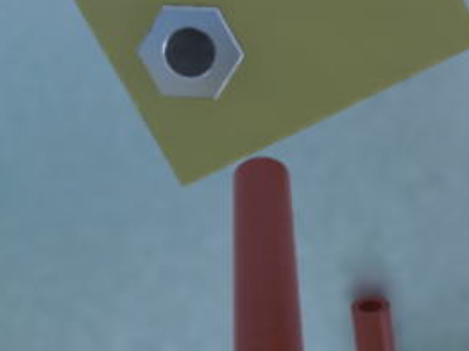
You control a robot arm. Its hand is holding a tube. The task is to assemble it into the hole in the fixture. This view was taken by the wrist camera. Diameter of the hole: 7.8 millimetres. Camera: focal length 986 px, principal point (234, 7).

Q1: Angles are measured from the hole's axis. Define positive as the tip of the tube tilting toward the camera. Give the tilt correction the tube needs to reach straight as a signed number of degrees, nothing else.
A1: -16
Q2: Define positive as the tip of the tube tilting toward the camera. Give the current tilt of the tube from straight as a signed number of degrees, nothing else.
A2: 16
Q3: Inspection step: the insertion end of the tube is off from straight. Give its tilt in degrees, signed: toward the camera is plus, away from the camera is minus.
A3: 16°
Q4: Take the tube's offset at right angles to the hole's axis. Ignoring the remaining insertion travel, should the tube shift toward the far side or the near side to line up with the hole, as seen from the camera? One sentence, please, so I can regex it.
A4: It should shift toward the near side.
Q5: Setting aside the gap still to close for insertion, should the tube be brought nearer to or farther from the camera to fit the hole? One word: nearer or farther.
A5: nearer
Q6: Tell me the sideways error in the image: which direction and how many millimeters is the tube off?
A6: Right, 15.2 mm
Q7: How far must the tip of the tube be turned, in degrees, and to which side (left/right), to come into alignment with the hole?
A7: 11 degrees, right
